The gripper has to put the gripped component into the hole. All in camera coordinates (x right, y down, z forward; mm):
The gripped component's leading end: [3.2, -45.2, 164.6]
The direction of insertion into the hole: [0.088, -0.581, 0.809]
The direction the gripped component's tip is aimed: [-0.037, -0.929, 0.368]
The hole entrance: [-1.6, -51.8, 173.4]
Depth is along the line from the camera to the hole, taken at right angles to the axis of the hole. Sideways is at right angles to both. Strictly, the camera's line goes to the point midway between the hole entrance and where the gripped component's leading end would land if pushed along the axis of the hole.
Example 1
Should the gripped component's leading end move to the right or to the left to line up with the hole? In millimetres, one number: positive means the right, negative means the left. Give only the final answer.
-5.7
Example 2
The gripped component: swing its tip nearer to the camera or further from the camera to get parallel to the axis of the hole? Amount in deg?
31 degrees further
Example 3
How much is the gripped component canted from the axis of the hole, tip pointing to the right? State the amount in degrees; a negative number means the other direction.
-13
